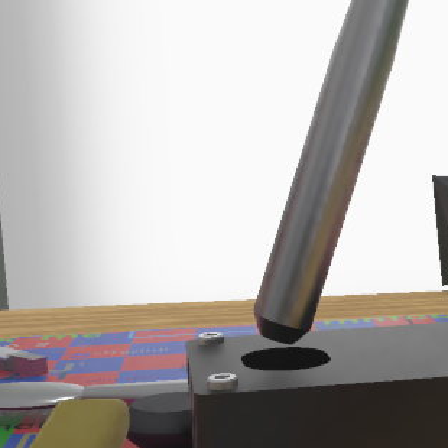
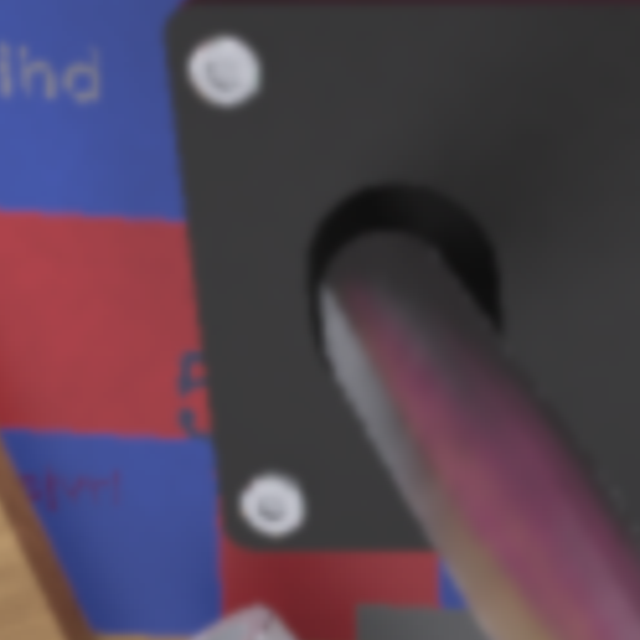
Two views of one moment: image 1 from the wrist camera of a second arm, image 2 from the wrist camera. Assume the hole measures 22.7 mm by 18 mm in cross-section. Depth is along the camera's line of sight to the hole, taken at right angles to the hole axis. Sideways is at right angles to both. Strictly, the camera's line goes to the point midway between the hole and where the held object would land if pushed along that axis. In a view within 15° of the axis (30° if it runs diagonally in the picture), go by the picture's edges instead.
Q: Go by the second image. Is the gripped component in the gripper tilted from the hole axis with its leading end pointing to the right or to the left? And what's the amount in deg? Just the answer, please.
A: left, 18°
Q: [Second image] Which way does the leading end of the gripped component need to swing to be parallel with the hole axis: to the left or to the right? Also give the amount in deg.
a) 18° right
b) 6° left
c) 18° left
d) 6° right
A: a
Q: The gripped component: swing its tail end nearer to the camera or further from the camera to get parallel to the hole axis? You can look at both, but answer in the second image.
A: further
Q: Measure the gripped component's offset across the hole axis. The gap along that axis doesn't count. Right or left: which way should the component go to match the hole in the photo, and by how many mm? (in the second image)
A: Right, 2.0 mm
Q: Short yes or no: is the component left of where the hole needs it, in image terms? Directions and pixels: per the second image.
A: Yes
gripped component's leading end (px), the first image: [275, 337]
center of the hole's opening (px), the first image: [285, 358]
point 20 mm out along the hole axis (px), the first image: [280, 261]
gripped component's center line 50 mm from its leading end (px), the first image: [348, 102]
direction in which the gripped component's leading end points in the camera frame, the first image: [-0.30, 0.95, 0.09]
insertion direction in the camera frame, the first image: [0.04, 0.99, 0.16]
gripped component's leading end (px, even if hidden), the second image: [380, 305]
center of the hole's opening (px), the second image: [405, 301]
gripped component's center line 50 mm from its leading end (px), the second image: [514, 508]
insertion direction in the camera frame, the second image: [0.00, -0.49, 0.87]
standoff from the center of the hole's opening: 4.2 mm
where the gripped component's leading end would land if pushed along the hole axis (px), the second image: [386, 290]
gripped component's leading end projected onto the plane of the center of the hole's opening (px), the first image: [276, 357]
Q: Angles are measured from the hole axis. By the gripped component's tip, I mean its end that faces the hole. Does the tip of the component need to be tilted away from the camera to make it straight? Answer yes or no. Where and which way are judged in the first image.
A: yes
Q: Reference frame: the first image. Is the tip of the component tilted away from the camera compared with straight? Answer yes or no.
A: no
